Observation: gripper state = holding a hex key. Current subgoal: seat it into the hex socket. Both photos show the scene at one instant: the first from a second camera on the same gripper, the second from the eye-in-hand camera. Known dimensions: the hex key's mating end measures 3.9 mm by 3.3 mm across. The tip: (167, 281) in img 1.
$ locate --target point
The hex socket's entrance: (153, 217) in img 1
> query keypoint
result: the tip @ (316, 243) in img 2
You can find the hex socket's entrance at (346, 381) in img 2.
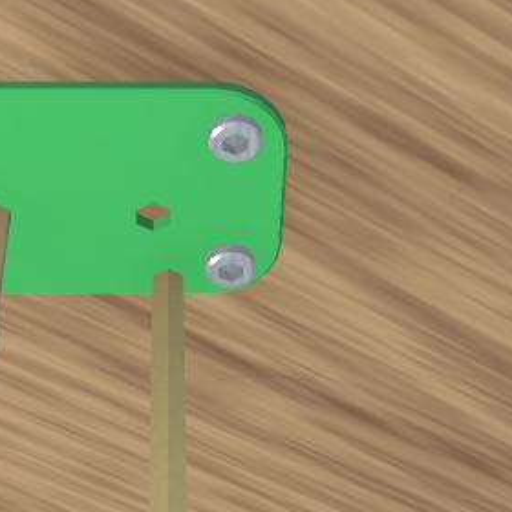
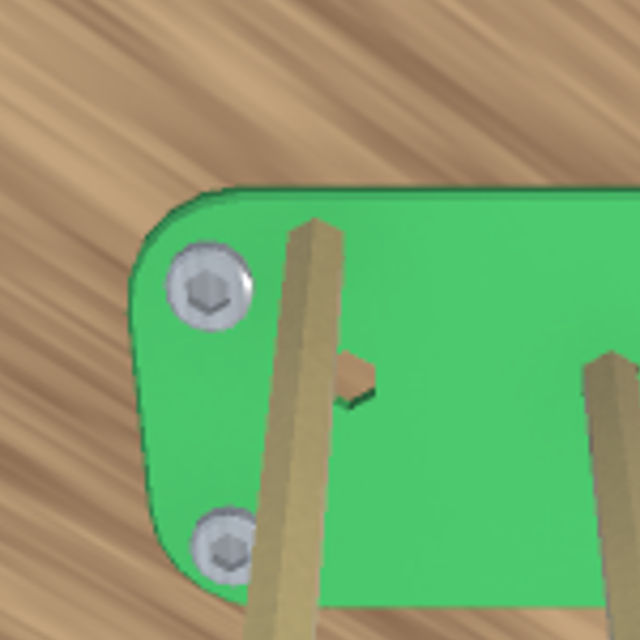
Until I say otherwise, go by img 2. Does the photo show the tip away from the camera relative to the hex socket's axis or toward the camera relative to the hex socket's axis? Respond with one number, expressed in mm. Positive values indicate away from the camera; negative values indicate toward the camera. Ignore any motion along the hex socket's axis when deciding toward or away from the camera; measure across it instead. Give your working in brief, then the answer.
Img 2: tip at (316, 243), hex socket at (346, 381)
Img 1: tip at (167, 281), hex socket at (153, 217)
Let g be the gap along the axis, d the offset away from img 2's camera, and s the offset to the right in img 2
s ≈ -3.0 mm
In img 2 it looks -7.9 mm out along the axis: 0.42 g + 0.91 d + 0.02 s = -7.9
In img 1 it looks 6.9 mm out along the axis: 0.7 g - 0.71 d - 0.11 s = 6.9
Solving: g = 0.4 mm, d = -8.8 mm
=> -8.8

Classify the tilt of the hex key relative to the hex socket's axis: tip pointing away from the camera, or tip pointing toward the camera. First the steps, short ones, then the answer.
If it were straight, the hex key would be seen about 21° from end-on
It's seen about 32° from end-on
Its rear end leans 32 - 21 = 11° away from the camera, so its tip points toward the camera
=> Toward
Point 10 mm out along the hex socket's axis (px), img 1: (152, 288)
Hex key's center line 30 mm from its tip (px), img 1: (168, 484)
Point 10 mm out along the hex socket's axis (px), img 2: (338, 452)
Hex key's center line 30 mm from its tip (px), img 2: (286, 563)
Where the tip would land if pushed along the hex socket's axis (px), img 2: (317, 241)
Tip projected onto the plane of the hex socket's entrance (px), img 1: (167, 278)
